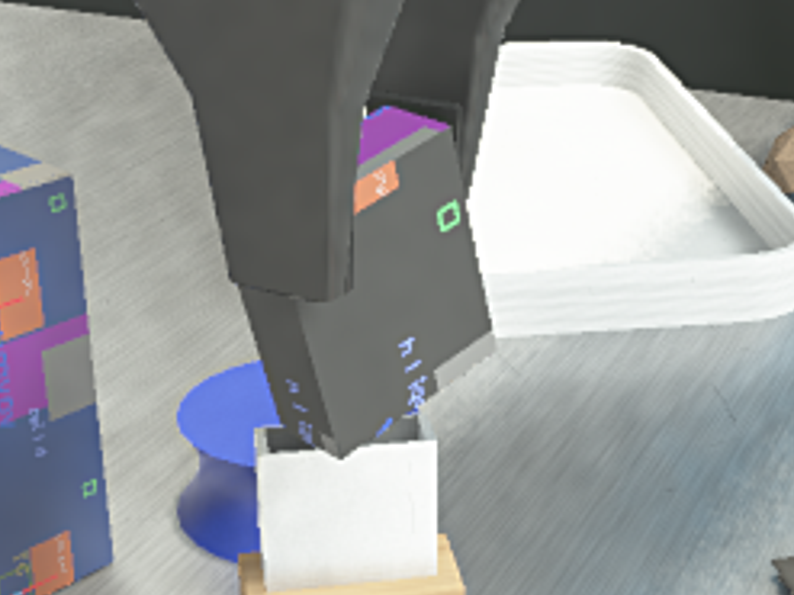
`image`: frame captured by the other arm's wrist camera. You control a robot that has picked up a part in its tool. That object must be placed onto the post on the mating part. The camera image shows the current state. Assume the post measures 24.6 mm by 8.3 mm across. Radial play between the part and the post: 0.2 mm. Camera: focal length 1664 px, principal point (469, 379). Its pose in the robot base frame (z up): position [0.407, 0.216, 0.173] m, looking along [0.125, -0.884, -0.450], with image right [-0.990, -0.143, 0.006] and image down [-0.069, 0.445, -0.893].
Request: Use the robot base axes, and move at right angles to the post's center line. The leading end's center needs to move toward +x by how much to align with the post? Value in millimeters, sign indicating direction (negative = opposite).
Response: 7.0
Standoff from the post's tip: 8.0 mm
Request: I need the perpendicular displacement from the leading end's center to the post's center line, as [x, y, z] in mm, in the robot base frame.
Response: [7.0, -1.3, 0.0]
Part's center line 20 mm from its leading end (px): (359, 266)
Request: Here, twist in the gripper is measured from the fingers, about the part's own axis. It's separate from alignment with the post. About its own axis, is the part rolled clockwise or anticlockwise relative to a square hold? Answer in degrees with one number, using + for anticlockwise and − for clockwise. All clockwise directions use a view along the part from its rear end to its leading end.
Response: -26
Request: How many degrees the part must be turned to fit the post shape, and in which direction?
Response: 32° clockwise
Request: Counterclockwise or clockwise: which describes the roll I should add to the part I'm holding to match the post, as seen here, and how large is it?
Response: Clockwise, 32°.
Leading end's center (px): (391, 390)
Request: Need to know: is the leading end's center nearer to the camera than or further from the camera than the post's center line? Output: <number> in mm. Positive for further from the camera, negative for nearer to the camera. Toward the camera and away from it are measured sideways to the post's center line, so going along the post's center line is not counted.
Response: -2.8
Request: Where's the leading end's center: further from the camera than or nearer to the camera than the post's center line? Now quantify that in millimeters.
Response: Nearer, 2.8 mm
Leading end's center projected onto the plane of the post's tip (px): (392, 442)
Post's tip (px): (344, 434)
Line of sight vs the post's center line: 61°
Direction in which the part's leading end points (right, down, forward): [0.18, 0.80, 0.57]
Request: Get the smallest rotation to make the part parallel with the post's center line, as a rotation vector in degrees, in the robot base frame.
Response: [10, -9, 0]
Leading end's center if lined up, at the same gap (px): (342, 382)
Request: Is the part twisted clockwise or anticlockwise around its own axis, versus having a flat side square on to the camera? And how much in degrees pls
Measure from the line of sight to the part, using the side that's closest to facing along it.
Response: Anticlockwise, 33°
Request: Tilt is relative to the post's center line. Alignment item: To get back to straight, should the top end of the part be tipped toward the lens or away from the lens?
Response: The top end should be tipped 8° away from the lens.
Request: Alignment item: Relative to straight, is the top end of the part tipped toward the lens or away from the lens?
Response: The top end is tipped 8° toward the lens.
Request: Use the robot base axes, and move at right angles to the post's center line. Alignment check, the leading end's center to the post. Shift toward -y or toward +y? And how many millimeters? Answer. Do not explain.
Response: -y, 1.3 mm
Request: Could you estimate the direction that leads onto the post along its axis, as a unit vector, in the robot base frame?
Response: [0.00, 0.00, -1.00]
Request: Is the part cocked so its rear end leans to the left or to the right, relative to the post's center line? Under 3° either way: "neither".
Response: Left
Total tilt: 14°
